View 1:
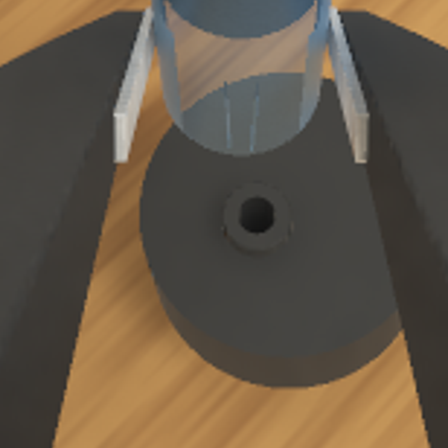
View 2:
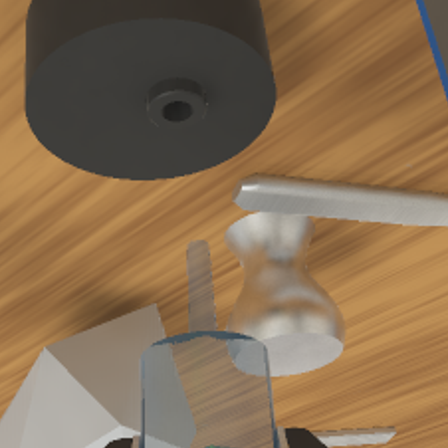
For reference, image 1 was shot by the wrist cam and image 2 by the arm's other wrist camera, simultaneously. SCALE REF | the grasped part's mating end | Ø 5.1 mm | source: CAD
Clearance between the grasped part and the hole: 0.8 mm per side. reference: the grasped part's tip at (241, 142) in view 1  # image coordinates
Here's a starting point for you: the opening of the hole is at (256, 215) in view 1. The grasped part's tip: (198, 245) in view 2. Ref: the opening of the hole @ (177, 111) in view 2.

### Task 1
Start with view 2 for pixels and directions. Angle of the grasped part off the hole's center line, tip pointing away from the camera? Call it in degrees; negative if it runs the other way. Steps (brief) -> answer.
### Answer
If it were straight, the grasped part would be seen about 60° from end-on
It's seen about 59° from end-on
Its rear end leans 60 - 59 = 1° nearer to the camera, so its tip points further from the camera
=> 1

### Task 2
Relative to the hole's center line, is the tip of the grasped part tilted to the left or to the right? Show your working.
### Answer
Tip at (198, 245)
30 mm back along its center line: (206, 399)
If it were straight, that would be at (215, 400)
The difference has a component of 8.1 px to the left
At about 5.99 px/mm, that's 8.1 / 5.99 = 1.4 mm
Its rear end leans asin(1.4 / 30) = 3° that way, so its tip points to the right
=> Right
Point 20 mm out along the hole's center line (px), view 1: (252, 170)
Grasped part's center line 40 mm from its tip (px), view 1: (241, 21)
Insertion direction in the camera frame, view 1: [0.05, 0.56, 0.82]
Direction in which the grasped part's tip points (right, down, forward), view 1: [0.00, 0.55, 0.84]
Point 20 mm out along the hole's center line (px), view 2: (185, 192)
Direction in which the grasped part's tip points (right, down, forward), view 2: [-0.06, -0.84, 0.54]
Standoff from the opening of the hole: 32.4 mm
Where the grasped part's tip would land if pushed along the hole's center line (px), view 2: (183, 109)
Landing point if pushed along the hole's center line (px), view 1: (249, 218)

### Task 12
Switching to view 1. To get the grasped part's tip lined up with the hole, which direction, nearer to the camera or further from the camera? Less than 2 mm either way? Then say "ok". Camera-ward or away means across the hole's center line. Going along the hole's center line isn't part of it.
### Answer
ok
